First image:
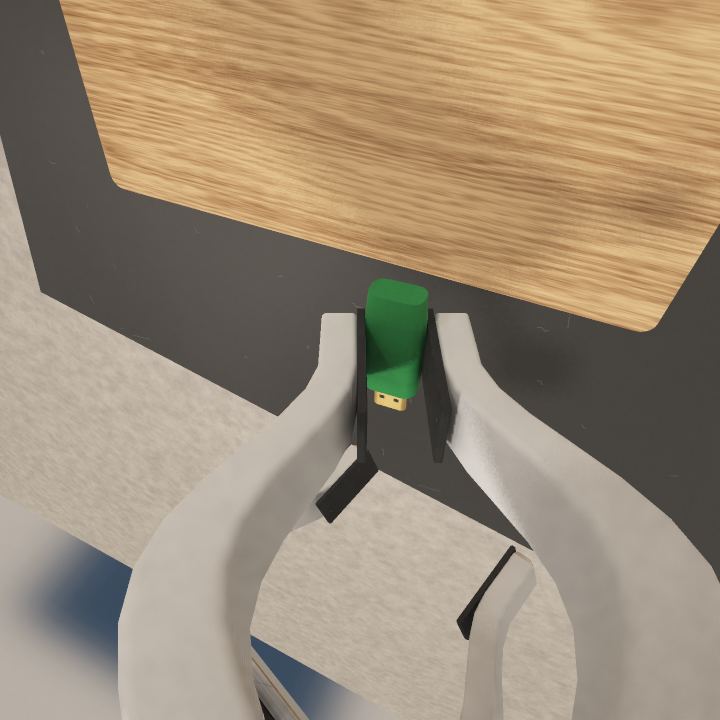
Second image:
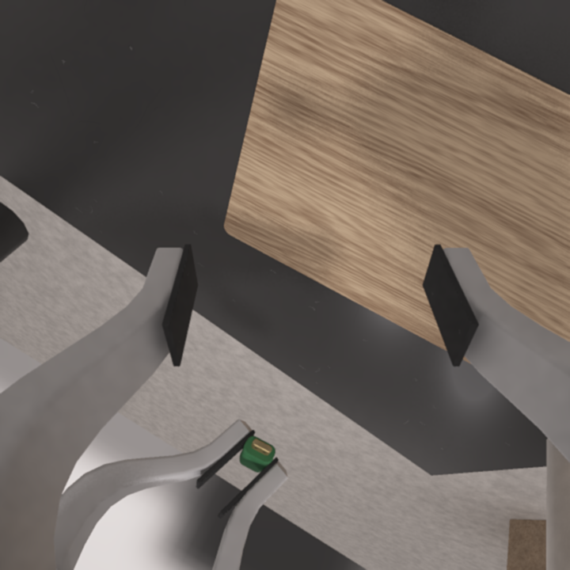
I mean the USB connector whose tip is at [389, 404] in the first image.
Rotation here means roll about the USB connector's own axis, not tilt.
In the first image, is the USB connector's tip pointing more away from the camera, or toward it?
away
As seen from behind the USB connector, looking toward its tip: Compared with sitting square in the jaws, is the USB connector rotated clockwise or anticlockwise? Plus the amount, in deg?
clockwise, 22°
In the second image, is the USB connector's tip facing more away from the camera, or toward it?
toward
